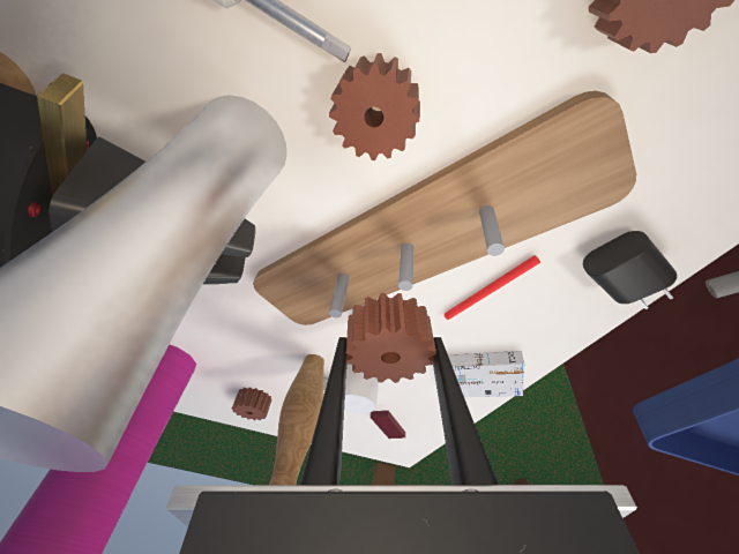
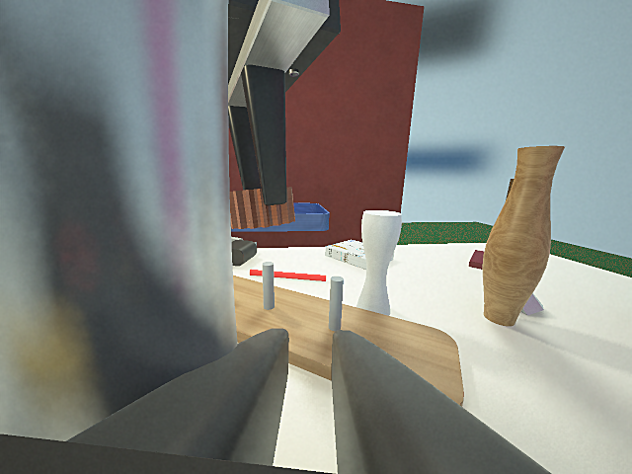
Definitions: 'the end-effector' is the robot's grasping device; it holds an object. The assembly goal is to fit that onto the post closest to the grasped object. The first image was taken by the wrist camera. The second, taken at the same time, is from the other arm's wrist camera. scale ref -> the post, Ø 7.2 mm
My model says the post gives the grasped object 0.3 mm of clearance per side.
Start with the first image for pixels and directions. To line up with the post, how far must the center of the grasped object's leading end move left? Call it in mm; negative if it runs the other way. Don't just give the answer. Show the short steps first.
Leading end at (388, 322), post at (405, 285)
Gap along the axis ≈ 27.1 mm
Pushed straight on, it lands at (392, 279)
Its miss has a component of 13.5 px left
Scale that way ≈ 1.99 px/mm
Offset = 13.5 / 1.99 = 6.8 mm
Answer: -6.8
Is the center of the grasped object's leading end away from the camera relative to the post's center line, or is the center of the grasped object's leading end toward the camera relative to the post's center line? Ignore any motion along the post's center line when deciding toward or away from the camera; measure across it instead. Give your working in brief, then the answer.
The first image: leading end at (388, 322), post at (405, 285)
The second image: leading end at (263, 223), post at (267, 263)
Let g be the gap along the axis, d the offset away from the first image's camera, and s the offset to the right in the first image
s ≈ -6.8 mm
In the first image it looks 16.5 mm out along the axis: 0.71 g + 0.7 d + 0.02 s = 16.5
In the second image it looks -1.6 mm across the axis (right is positive): 0.95 d - 0.3 s = -1.6
Solving: g = 27.2 mm, d = -3.8 mm
Answer: Toward
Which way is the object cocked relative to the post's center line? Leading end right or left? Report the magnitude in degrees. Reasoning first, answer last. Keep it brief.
Leading end at (388, 322)
10 mm back along its center line: (389, 340)
If it were straight, that would be at (387, 340)
The difference has a component of 2.6 px right
At about 2.37 px/mm, that's 2.6 / 2.37 = 1.1 mm
Its back end leans asin(1.1 / 10) = 6° that way, so its leading end points left
Answer: Left, 6°
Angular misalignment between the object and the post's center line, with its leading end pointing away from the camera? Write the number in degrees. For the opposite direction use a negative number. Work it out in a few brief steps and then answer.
If it were straight, the object would be seen about 52° from end-on
It's seen about 48° from end-on
Its back end leans 52 - 48 = 4° toward the camera, so its leading end points away from the camera
Answer: 4
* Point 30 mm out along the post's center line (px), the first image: (403, 334)
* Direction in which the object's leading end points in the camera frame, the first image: [0.00, -0.65, 0.76]
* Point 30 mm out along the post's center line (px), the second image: (266, 216)
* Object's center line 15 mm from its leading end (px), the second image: (260, 197)
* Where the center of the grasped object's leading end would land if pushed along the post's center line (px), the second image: (265, 268)
